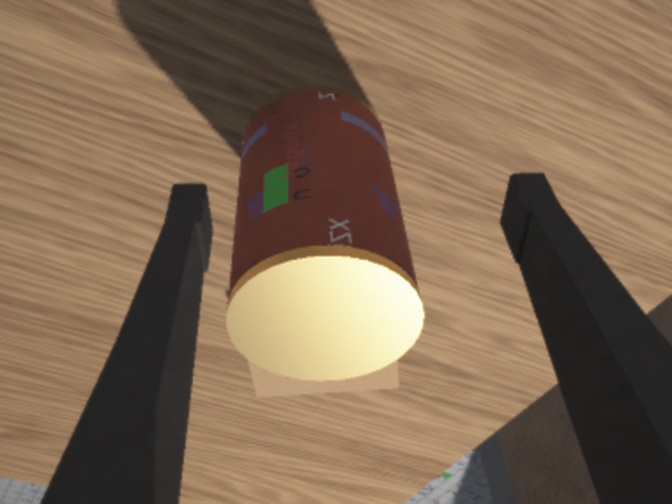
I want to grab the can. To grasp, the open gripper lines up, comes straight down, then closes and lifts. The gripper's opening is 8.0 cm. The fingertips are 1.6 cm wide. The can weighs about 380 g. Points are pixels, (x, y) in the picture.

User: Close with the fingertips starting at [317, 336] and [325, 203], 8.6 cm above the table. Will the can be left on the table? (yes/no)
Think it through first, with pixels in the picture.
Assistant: Way in: clear.
The fingers overlap it by 2.4 cm from their tips.
Width at the pads: 7.3 cm
Once gripped, the pads press on it head-on.
Weight: about 380 g
Center of mass: [318, 220], 0.1 cm horizontally from the middle of where it's gripped
The pads can hold that.
Answer: no
